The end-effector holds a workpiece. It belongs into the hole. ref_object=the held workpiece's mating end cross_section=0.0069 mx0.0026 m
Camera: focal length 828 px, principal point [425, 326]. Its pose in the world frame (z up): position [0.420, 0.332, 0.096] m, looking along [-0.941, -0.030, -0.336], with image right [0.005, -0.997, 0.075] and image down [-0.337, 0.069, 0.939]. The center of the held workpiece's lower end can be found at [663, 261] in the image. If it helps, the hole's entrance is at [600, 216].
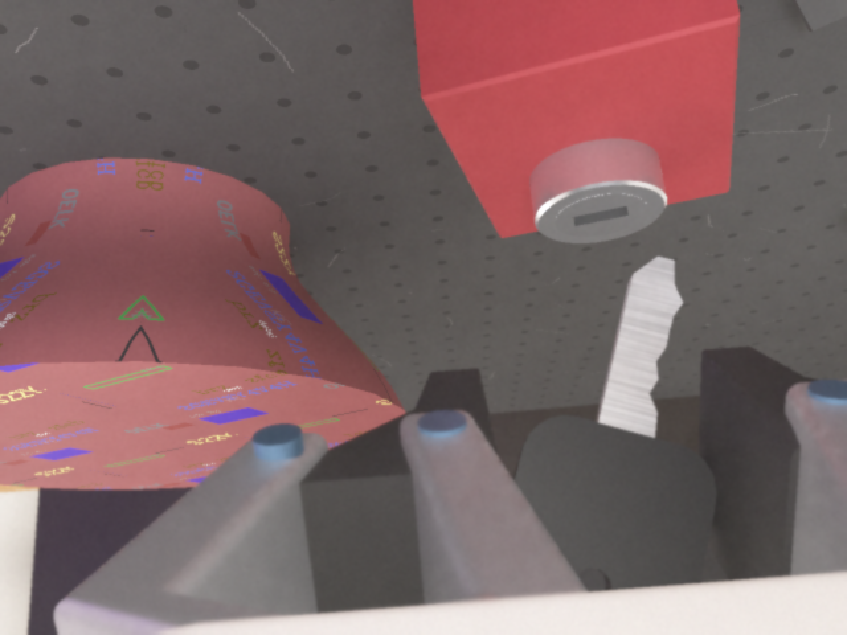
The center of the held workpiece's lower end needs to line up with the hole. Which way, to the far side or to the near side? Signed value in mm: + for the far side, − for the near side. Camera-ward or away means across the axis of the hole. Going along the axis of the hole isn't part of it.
8
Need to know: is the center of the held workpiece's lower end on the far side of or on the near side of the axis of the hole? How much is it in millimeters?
8 mm to the near side
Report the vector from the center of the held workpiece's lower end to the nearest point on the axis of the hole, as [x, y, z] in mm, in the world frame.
[-9.8, 4.2, 0.0]
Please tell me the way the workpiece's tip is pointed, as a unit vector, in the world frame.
[0.10, -0.34, -0.93]
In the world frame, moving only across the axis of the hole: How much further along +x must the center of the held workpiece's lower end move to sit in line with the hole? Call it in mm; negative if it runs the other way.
-10
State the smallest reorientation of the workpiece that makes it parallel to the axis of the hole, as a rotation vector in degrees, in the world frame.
[20, 6, 0]
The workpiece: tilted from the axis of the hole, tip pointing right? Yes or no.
yes
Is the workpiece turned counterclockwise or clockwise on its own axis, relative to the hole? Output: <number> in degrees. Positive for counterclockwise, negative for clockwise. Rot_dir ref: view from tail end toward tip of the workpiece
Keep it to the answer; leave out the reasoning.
-16
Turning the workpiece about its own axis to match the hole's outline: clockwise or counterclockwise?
counterclockwise
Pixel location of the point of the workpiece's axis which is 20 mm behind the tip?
[629, 415]
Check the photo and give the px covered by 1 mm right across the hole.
7.3
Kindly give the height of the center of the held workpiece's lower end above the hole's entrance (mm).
12
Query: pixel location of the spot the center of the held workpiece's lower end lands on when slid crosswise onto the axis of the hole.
[613, 293]
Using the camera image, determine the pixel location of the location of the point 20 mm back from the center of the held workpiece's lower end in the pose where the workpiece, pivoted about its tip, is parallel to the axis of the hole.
[693, 418]
